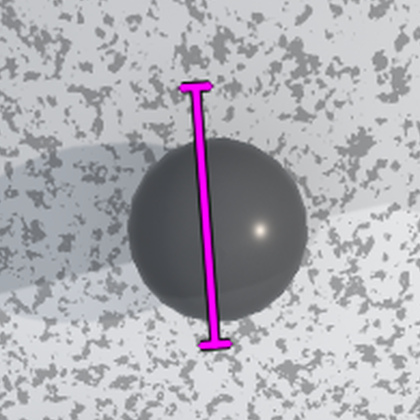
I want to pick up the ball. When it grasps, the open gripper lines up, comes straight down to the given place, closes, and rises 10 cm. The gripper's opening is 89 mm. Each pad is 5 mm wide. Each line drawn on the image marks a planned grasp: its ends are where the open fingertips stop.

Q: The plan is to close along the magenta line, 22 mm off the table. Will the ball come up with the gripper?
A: Yes
